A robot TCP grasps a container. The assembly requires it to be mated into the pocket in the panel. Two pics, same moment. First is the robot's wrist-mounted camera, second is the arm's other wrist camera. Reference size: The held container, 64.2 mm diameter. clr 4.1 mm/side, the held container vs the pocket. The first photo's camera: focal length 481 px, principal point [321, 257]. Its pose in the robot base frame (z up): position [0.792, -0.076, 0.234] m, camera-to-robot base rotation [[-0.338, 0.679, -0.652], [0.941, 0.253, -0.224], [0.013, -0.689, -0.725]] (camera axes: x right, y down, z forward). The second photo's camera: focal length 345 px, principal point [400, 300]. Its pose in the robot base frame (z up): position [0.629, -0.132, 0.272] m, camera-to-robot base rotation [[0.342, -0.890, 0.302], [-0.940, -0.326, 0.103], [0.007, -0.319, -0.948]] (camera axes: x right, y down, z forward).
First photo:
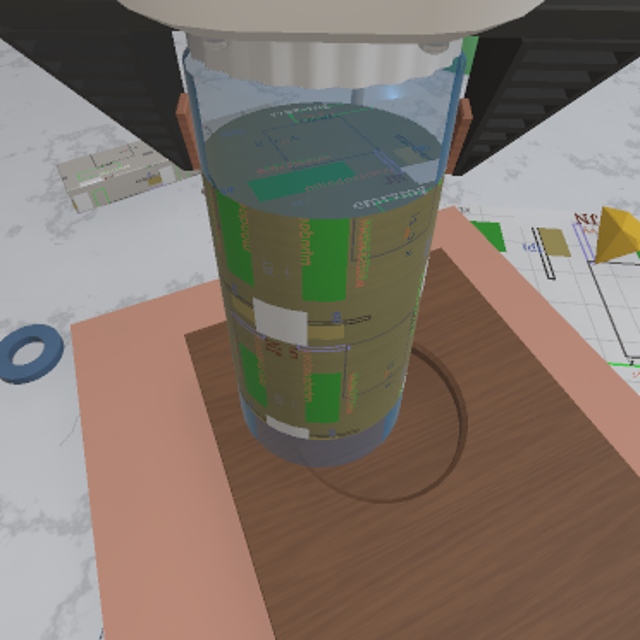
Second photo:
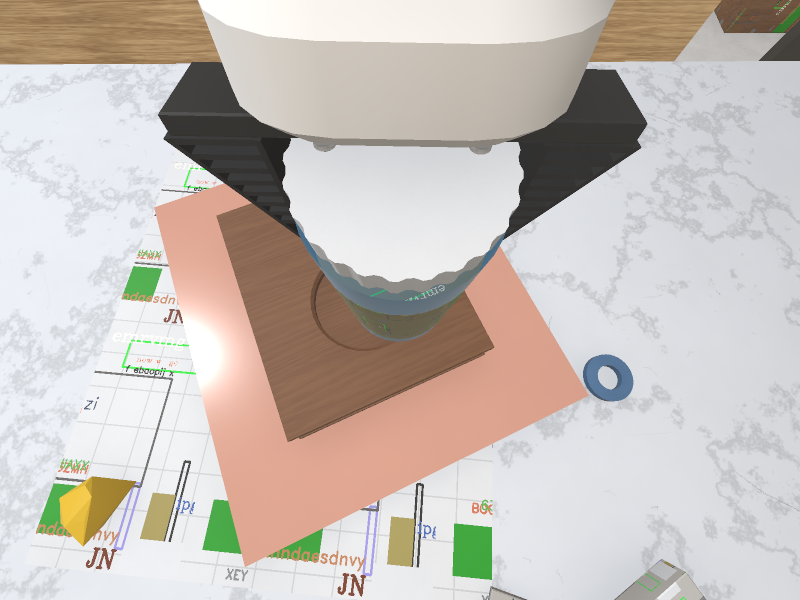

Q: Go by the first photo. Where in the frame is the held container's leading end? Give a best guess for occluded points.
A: [320, 393]

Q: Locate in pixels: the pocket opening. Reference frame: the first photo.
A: [375, 405]

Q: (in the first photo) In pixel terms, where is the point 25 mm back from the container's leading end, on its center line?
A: [321, 353]

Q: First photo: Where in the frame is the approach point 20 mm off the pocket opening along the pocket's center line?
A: [380, 381]

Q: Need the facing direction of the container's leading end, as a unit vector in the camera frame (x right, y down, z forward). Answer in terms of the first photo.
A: [-0.01, 0.77, 0.64]

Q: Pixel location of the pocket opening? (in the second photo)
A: [365, 296]

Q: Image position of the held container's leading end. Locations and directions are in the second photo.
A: [398, 293]

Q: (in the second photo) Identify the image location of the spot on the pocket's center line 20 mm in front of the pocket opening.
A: [362, 286]

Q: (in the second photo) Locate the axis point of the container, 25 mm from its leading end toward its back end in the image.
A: [399, 284]

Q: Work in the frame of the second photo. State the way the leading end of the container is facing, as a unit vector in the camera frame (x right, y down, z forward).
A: [-0.01, 0.20, 0.98]

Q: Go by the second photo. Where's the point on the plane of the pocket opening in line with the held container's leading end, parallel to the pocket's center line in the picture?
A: [398, 297]

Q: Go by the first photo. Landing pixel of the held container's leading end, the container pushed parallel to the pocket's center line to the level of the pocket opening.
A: [320, 403]

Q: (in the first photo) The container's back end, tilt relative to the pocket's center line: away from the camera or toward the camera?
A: Away

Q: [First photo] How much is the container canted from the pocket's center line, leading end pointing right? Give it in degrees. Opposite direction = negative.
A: 1

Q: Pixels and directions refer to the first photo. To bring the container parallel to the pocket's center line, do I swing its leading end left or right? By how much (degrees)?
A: 1 deg left
